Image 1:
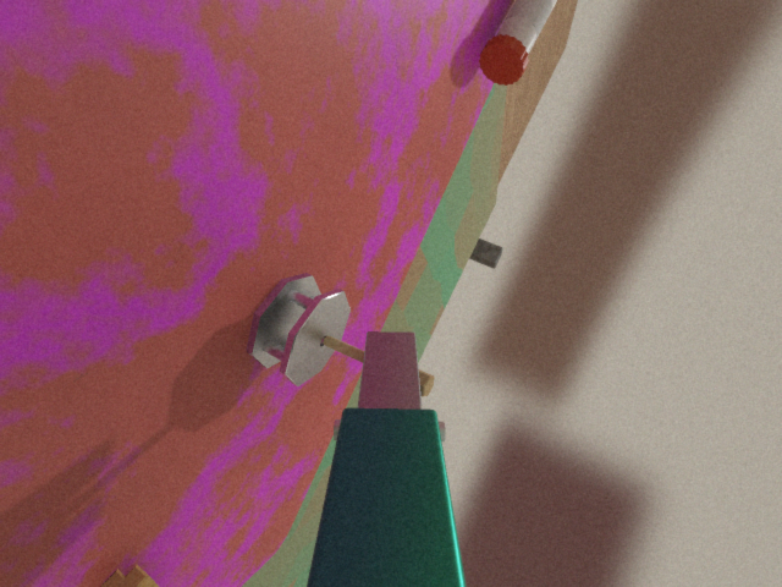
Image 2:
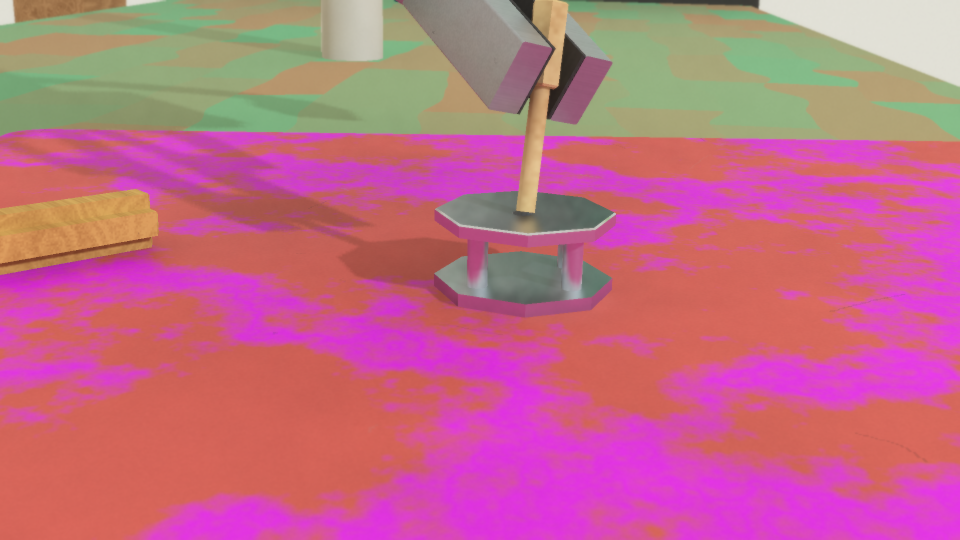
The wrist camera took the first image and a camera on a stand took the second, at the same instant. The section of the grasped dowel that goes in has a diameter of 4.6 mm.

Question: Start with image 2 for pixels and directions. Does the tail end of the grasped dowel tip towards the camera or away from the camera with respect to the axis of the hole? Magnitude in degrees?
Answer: Away, 12.9°

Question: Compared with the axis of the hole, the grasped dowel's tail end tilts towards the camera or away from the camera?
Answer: Away

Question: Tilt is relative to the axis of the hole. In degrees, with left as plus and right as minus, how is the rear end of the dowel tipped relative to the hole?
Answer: -5.0°

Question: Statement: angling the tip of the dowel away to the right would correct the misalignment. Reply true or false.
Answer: true

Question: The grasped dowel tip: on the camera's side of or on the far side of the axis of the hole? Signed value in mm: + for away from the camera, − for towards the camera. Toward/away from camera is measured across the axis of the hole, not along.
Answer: -1.1
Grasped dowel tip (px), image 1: [327, 340]
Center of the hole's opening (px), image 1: [323, 341]
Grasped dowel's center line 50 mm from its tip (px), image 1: [428, 386]
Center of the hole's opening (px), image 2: [522, 213]
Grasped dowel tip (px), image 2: [525, 211]
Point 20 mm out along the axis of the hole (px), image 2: [525, 131]
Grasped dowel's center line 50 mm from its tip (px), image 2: [550, 3]
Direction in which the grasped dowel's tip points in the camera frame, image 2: [-0.12, 0.99, 0.07]
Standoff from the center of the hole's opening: 0.7 mm
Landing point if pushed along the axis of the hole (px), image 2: [525, 214]
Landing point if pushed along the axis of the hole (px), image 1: [325, 339]
